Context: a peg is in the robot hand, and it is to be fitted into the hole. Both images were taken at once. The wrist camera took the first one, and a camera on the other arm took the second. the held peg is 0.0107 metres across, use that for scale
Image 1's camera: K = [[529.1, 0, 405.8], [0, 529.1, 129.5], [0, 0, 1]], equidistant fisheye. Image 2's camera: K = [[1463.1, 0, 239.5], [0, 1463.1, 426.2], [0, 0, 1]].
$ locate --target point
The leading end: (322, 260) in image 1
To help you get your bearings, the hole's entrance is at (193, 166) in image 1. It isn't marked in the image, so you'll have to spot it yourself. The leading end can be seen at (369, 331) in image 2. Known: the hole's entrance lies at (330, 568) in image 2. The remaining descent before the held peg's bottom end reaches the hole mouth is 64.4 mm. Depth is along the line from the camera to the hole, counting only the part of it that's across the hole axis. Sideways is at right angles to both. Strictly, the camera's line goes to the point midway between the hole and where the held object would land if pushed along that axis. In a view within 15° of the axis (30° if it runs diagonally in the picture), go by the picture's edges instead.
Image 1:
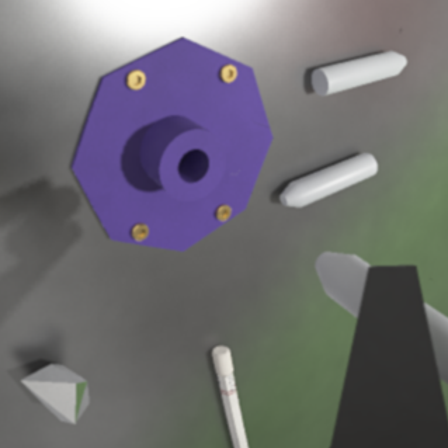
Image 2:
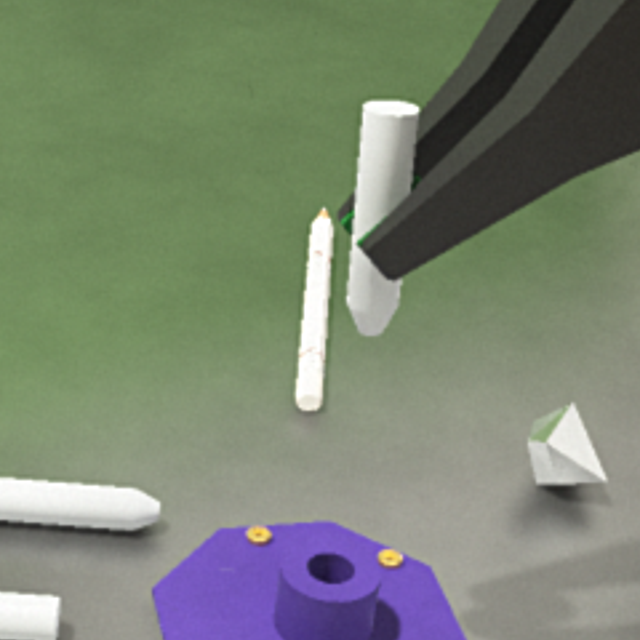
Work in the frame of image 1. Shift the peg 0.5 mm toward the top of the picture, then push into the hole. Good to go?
No. Swing the peg's rear end 3 degrees toward the top of the picture and 7 degrees toward the viewer, pivoting on its leading end. Then make that move, and guide it straight in.
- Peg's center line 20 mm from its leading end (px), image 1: (388, 309)
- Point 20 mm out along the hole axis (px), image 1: (225, 189)
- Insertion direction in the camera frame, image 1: [-0.74, -0.28, 0.61]
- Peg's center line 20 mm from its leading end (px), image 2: (378, 241)
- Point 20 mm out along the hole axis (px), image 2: (341, 500)
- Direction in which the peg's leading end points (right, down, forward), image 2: [-0.05, 0.89, 0.46]
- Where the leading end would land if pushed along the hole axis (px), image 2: (333, 568)
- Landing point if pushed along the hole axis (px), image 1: (191, 166)
